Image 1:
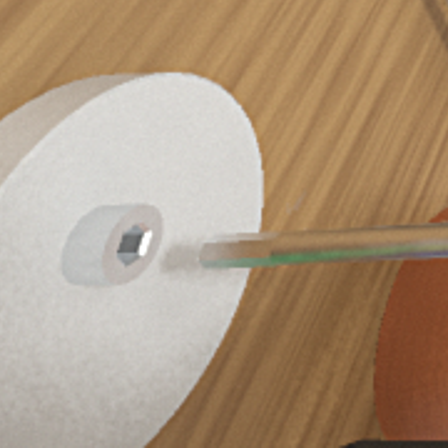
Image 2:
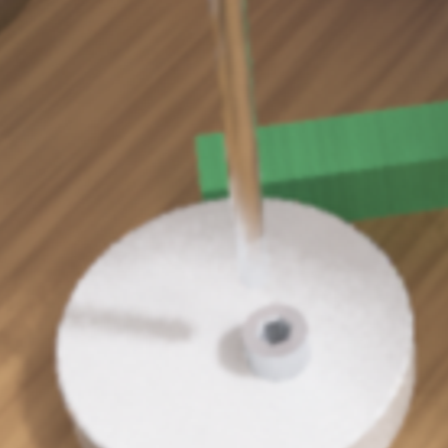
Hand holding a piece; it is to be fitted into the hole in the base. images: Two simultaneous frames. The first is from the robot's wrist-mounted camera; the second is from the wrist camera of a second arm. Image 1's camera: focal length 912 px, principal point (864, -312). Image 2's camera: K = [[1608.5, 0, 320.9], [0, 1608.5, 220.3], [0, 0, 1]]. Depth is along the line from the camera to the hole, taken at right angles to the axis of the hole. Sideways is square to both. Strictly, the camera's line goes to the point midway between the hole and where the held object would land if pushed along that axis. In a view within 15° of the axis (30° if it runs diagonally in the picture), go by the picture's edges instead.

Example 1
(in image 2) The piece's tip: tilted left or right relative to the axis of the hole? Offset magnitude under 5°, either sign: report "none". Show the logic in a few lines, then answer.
Tip at (254, 279)
30 mm back along its center line: (238, 117)
If it were straight, that would be at (226, 109)
The difference has a component of 10.7 px right
At about 9.18 px/mm, that's 10.7 / 9.18 = 1.2 mm
Its back end leans asin(1.2 / 30) = 2° that way, so its tip points left
=> none
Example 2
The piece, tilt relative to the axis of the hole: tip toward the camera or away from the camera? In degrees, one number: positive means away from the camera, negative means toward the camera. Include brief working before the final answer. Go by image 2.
If it were straight, the piece would be seen about 39° from end-on
It's seen about 36° from end-on
Its back end leans 39 - 36 = 3° toward the camera, so its tip points away from the camera
=> 3
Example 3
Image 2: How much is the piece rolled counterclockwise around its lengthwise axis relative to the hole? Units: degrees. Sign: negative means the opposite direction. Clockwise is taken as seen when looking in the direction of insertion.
-2
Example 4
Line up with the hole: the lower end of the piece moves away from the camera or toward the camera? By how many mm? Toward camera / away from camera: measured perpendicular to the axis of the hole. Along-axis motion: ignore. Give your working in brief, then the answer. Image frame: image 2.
Image 2: tip at (254, 279), hole at (274, 330)
Image 1: tip at (209, 251), hole at (133, 243)
Let g be the gap along the axis, d the offset away from image 2's camera, and s the offset to the right in image 2
s ≈ -1.5 mm
In image 2 it looks 6.6 mm out along the axis: 0.6 g + 0.8 d = 6.6
In image 1 it looks 1.0 mm across the axis (down is positive): 0.94 d + 0.34 s = 1.0
Solving: g = 8.9 mm, d = 1.6 mm
=> Toward, 1.6 mm
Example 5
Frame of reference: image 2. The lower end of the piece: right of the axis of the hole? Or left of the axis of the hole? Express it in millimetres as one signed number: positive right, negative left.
-1.5
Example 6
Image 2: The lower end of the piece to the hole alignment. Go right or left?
Right
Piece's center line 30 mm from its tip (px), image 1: (432, 240)
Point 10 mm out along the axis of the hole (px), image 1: (208, 243)
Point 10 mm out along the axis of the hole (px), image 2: (267, 281)
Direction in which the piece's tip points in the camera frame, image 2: [0.02, 0.61, 0.79]
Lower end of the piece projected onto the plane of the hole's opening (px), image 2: (261, 322)
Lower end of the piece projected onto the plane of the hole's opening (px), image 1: (143, 252)
